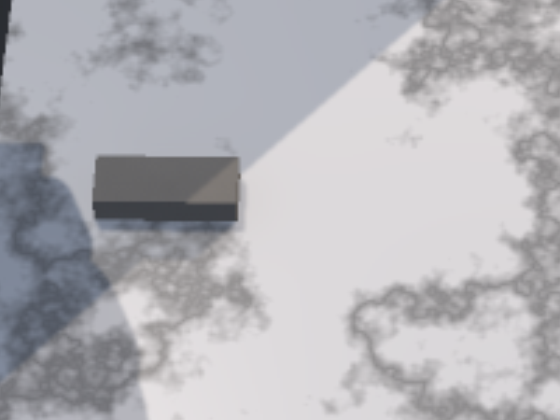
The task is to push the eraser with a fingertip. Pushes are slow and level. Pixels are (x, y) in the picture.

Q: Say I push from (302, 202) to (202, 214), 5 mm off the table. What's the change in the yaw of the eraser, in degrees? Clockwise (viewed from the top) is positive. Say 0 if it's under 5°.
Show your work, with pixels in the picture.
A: In the picture, it goes mostly left.
The center of mass is at (166, 188).
The push's line passes below the center of mass.
Pushing left, below the center of mass, turns it clockwise.
Answer: 8
